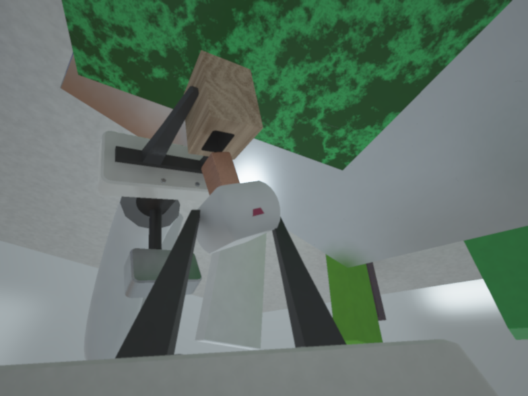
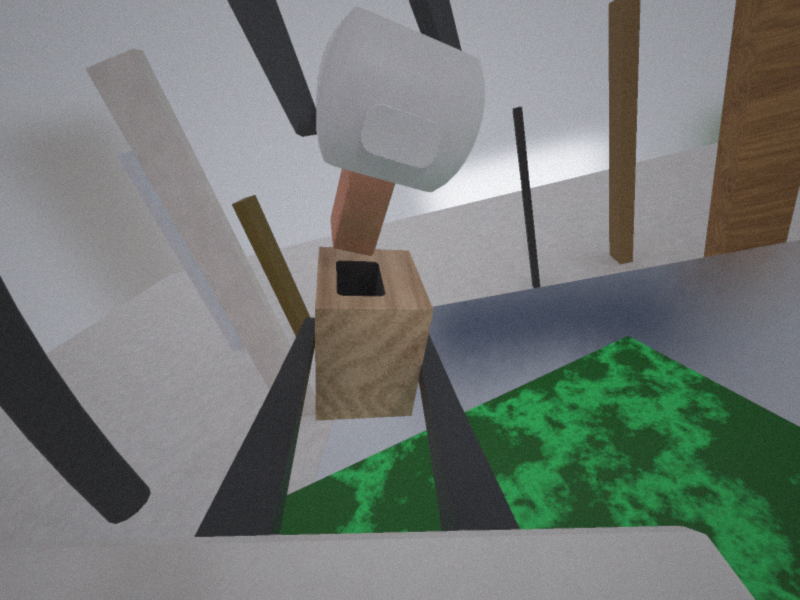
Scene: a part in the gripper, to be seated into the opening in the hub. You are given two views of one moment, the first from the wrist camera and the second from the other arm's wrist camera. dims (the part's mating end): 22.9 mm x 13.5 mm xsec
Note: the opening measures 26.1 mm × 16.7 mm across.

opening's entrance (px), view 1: (217, 142)
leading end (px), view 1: (214, 160)
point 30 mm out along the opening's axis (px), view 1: (222, 180)
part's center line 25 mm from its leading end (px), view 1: (225, 193)
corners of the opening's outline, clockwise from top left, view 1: (213, 129), (235, 134), (221, 153), (200, 150)
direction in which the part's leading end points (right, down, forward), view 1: [-0.33, -0.92, 0.20]
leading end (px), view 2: (350, 237)
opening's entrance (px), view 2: (359, 277)
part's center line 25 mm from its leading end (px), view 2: (369, 165)
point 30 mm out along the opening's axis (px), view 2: (365, 196)
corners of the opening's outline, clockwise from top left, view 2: (335, 260), (378, 261), (386, 296), (336, 295)
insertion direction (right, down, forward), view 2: [-0.12, 0.84, 0.53]
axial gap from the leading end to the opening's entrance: 15.1 mm
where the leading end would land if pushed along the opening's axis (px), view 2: (348, 276)
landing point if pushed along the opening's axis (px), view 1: (212, 141)

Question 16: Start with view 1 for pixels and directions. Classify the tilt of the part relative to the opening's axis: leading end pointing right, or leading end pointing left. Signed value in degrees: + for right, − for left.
-10

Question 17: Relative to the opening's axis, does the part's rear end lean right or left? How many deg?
10° right

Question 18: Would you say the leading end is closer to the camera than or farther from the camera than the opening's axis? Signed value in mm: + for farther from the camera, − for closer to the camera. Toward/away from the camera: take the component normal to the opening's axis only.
-2.2

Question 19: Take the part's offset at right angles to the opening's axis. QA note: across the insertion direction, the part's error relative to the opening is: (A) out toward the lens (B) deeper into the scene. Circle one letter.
A

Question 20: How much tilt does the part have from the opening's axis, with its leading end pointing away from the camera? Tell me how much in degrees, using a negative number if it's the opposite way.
-5

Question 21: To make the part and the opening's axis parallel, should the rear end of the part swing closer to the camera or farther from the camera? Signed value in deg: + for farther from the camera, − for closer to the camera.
-5

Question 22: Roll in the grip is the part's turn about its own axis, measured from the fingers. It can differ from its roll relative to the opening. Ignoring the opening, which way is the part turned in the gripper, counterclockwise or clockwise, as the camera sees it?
It's turned clockwise in the gripper.

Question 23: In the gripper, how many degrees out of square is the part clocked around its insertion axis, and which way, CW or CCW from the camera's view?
23° CW

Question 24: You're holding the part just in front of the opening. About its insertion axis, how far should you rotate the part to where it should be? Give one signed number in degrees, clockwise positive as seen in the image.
+2°

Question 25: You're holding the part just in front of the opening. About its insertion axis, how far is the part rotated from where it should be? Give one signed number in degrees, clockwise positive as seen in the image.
-2°

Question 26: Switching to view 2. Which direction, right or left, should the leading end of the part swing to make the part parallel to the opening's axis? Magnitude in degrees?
11° right

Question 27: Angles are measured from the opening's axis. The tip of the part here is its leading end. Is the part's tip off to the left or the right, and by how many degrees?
The left, 11°
